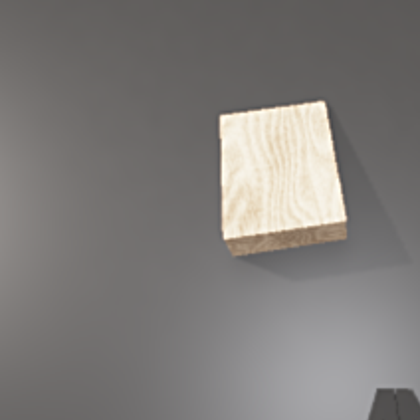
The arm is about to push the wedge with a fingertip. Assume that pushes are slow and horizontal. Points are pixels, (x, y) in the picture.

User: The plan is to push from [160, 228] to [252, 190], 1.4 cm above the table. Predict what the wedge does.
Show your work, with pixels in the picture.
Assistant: In the picture, it goes mostly right.
The center of mass is at [281, 186]. Projected to the push's height, it's at [280, 179].
The push's line passes through the center of mass.
Pushing right, through the center of mass, slides it with almost no turn.
Answer: It slides along with almost no turn.
